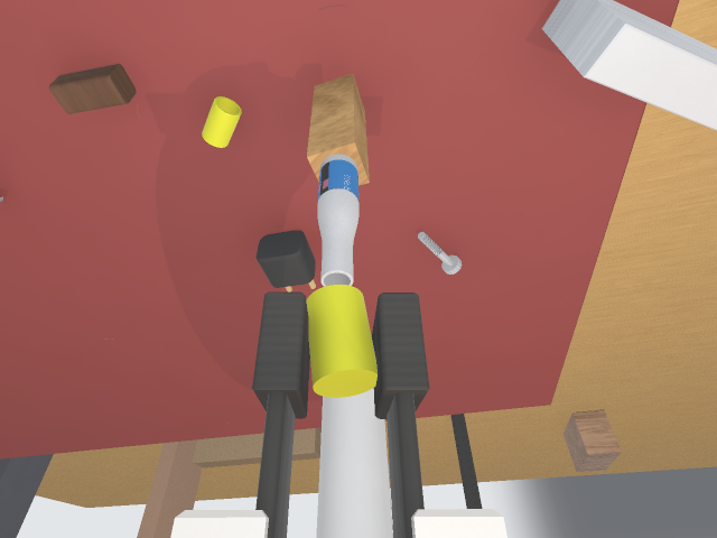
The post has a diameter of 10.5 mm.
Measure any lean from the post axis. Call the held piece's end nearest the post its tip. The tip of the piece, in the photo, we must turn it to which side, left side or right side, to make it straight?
right
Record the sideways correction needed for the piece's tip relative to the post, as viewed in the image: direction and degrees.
Right, 7.8°
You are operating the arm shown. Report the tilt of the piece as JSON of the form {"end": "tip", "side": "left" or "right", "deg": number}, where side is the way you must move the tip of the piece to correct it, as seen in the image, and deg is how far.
{"end": "tip", "side": "right", "deg": 7.8}
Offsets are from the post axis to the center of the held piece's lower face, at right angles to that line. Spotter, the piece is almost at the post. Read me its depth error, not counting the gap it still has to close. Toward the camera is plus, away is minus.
+21 mm
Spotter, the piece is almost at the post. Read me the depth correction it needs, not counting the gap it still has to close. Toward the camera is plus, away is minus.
-21 mm
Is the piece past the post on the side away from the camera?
No
